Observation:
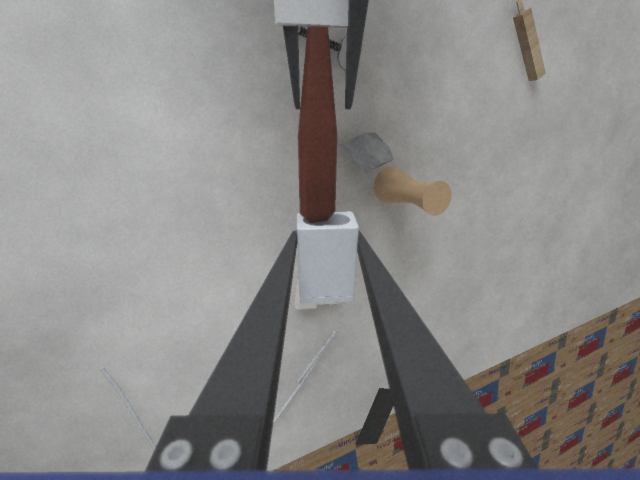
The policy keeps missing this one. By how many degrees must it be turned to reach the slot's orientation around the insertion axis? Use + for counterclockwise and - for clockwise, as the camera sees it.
-16°
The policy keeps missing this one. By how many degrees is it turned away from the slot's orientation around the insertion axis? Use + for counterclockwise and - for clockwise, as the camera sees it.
16°
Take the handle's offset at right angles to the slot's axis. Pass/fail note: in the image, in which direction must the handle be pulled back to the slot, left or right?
Right
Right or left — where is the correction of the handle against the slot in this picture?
Right
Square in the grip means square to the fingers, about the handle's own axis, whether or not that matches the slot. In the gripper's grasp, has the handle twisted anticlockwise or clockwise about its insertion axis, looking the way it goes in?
Anticlockwise
